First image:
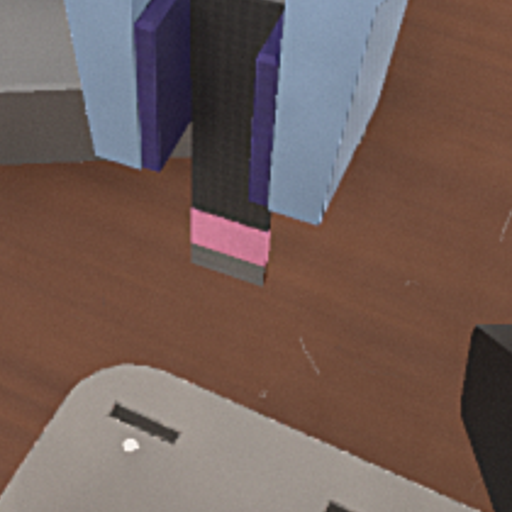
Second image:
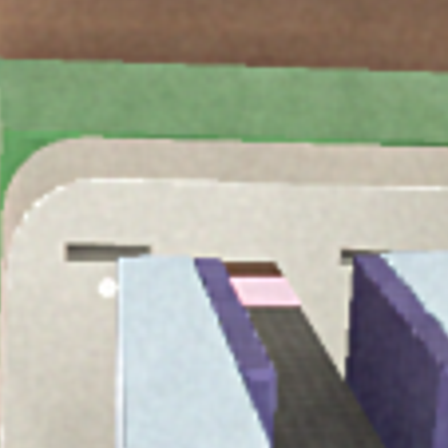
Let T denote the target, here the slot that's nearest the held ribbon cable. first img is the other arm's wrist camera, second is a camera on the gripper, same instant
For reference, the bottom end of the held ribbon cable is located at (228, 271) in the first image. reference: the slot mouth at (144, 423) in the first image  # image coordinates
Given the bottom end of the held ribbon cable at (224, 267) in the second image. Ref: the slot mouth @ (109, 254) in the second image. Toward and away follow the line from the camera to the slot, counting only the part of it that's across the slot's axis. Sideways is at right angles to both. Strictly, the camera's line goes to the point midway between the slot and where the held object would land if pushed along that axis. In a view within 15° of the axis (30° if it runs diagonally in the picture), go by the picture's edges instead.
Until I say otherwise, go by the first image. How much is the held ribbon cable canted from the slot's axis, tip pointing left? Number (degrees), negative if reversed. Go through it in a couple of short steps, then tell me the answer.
Tip at (228, 271)
30 mm back along its center line: (235, 87)
If it were straight, that would be at (247, 86)
The difference has a component of 11.5 px left
At about 10.06 px/mm, that's 11.5 / 10.06 = 1.1 mm
Its back end leans asin(1.1 / 30) = 2° that way, so its tip points right
Final answer: -2
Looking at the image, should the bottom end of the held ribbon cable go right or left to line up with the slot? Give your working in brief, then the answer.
Tip at (228, 271), slot at (144, 423)
Gap along the axis ≈ 29.4 mm
Pushed straight in, it lands at (215, 393)
Its miss has a component of 70.0 px right
Scale that way ≈ 6.87 px/mm
Offset = 70.0 / 6.87 = 10.2 mm
Final answer: Left
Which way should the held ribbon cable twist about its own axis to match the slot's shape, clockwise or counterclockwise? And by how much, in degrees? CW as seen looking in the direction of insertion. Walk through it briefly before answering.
Across its tip, its midline runs from (193, 259) to (264, 283)
Matched to the slot, that would run from (194, 257) to (263, 284)
So it's rolled about 3° counterclockwise
Final answer: Clockwise, 3°
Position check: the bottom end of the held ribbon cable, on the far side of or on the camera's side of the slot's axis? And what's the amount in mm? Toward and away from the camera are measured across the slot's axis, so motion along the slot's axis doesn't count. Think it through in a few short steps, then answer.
The first image: tip at (228, 271), slot at (144, 423)
The second image: tip at (224, 267), slot at (109, 254)
Let g be the gap along the axis, d the offset away from the first image's camera, and s the offset to the right in the first image
s ≈ 10.2 mm
In the first image it looks 18.6 mm out along the axis: 0.49 g + 0.87 d - 0.06 s = 18.6
In the second image it looks 4.7 mm out along the axis: 0.35 g - 0.93 d - 0.05 s = 4.7
Solving: g = 29.5 mm, d = 5.5 mm
Final answer: Far side, 5.5 mm
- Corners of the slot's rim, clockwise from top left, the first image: (116, 402), (180, 432), (173, 444), (108, 414)
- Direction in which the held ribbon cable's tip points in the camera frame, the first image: [0.04, 0.55, 0.83]
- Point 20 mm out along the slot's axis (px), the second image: (131, 318)
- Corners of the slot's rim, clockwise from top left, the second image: (66, 244), (153, 246), (152, 263), (65, 261)
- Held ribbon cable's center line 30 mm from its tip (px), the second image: (300, 425)
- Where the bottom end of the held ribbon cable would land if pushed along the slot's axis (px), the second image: (172, 181)
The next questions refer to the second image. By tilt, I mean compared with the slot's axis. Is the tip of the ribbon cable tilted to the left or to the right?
The tip is tilted to the right.
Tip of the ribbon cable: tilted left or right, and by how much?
Right by 2°
